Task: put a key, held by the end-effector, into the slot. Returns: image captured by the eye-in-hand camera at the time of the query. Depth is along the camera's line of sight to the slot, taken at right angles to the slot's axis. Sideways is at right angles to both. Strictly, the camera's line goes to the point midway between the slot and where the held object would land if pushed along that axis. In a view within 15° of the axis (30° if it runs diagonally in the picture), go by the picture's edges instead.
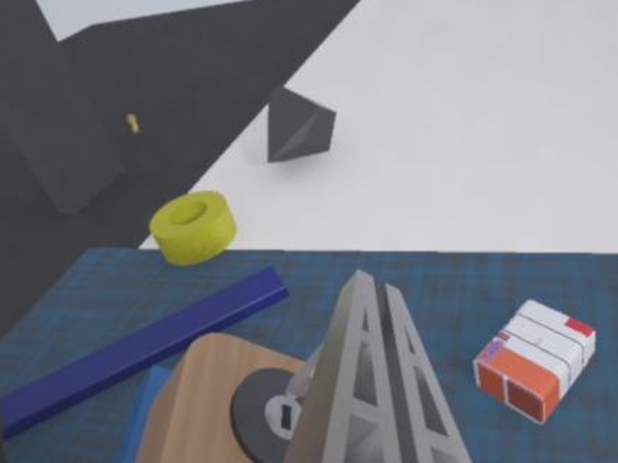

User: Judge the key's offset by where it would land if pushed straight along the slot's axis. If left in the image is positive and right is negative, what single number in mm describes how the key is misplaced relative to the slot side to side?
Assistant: +3 mm

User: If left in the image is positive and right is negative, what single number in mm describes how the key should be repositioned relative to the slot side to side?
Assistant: -3 mm
